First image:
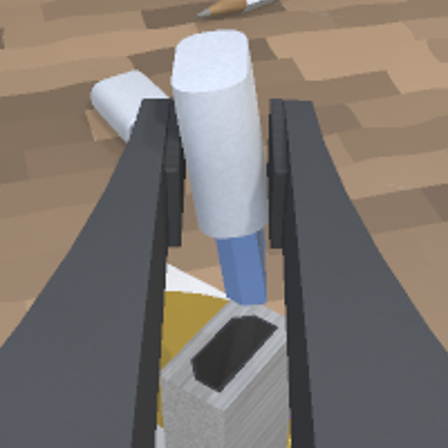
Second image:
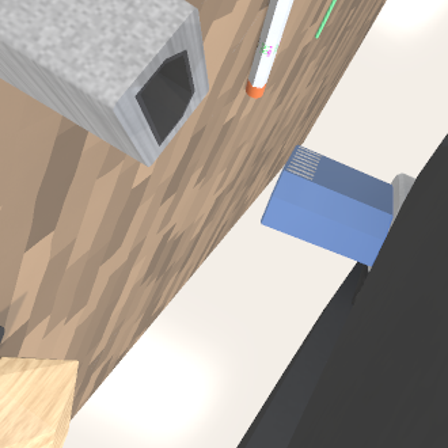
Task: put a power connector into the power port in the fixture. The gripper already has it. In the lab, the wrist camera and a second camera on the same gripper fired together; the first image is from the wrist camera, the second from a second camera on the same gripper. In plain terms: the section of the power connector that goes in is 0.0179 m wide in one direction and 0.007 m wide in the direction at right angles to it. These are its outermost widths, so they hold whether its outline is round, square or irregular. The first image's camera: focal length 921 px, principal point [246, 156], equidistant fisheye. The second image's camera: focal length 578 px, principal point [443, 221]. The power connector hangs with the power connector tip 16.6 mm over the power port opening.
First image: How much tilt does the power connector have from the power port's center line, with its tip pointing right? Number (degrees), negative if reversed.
9
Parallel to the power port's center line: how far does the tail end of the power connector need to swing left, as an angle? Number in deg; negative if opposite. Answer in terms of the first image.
-9
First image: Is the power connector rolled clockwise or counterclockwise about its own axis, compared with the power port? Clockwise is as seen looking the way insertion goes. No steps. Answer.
counterclockwise
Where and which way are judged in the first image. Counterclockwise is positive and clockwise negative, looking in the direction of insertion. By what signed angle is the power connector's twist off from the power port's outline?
+35°
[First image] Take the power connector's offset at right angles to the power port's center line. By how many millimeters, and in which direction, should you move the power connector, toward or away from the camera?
3.6 mm toward the camera
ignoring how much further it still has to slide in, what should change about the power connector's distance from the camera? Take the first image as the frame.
make it closer
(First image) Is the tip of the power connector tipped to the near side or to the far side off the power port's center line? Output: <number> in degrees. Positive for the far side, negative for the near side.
-5
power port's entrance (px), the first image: [230, 348]
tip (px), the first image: [246, 273]
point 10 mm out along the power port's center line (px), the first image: [231, 313]
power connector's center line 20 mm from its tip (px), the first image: [230, 180]
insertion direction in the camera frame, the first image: [-0.02, 0.79, 0.61]
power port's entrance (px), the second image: [170, 97]
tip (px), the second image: [281, 177]
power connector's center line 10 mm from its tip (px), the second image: [347, 205]
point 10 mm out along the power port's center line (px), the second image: [239, 141]
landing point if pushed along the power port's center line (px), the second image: [173, 110]
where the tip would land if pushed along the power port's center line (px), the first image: [244, 335]
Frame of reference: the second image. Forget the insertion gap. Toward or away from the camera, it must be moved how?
Toward the camera
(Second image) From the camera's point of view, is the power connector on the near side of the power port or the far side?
The far side.
